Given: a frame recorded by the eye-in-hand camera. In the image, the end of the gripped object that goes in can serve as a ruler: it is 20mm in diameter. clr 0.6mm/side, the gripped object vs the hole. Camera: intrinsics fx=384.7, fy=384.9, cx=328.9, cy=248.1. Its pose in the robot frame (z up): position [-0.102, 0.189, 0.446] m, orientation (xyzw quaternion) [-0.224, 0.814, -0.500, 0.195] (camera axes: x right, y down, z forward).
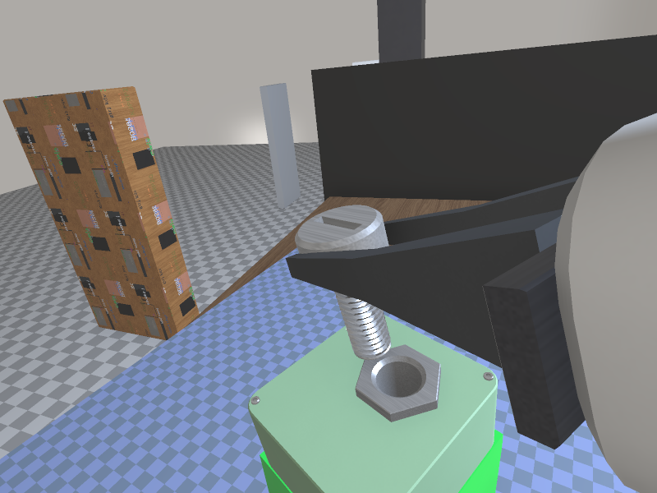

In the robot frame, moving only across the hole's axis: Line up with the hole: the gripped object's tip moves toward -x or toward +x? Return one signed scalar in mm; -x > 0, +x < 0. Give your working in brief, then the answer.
Move to the right ≈ 10.6 mm, along [-0.85, -0.52, 0.06]
Move away from the viewer ≈ -16.0 mm, along [0.53, -0.85, 0.06]
x: 10.6 × -0.85 + -16.0 × 0.53 = -17.5 mm
=> 17.5
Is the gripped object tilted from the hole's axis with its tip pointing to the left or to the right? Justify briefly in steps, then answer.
Tip at [372, 346]
50 mm back along its center line: [347, 261]
If it were straight, that would be at [360, 261]
The difference has a component of 12.3 px to the left
At about 2.28 px/mm, that's 12.3 / 2.28 = 5.4 mm
Its rear end leans asin(5.4 / 50) = 6° that way, so its tip points to the right
=> right
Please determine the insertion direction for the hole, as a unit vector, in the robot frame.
[-0.02, -0.09, -1.00]
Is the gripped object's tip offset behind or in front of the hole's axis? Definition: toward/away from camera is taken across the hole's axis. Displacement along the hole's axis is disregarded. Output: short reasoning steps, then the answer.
Tip at [372, 346], hole at [398, 375]
Gap along the axis ≈ 4.1 mm
Pushed straight in, it lands at [373, 352]
Its miss has a component of 24.9 px away from the viewer
Scale that way ≈ 1.56 px/mm
Offset = 24.9 / 1.56 = 16.0 mm
=> behind
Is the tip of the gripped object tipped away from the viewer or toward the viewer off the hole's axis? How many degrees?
1° toward
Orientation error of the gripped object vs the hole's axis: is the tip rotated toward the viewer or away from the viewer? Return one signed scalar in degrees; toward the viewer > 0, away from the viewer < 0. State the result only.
1
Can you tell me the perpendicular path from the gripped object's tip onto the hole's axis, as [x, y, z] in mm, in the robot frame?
[-17.5, 8.0, -0.3]
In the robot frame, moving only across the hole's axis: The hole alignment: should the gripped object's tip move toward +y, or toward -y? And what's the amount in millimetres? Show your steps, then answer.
Move to the right ≈ 10.6 mm, along [-0.85, -0.52, 0.06]
Move away from the viewer ≈ -16.0 mm, along [0.53, -0.85, 0.06]
y: 10.6 × -0.52 + -16.0 × -0.85 = 8.1 mm
=> 8.1 mm +y
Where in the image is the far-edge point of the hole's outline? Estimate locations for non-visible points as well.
[395, 358]
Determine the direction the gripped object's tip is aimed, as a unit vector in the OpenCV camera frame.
[0.26, 0.86, 0.44]
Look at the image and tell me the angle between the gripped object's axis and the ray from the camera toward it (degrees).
49
